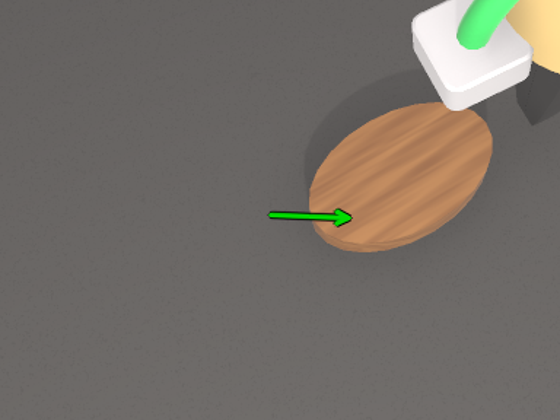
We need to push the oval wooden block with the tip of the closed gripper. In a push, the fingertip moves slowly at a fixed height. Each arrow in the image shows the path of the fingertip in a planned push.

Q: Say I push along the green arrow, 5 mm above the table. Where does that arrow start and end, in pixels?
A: From (271, 214) to (348, 218)

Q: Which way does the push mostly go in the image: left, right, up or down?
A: right

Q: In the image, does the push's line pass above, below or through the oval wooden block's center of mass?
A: Below it

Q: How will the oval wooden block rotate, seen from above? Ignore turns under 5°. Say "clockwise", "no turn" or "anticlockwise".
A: anticlockwise
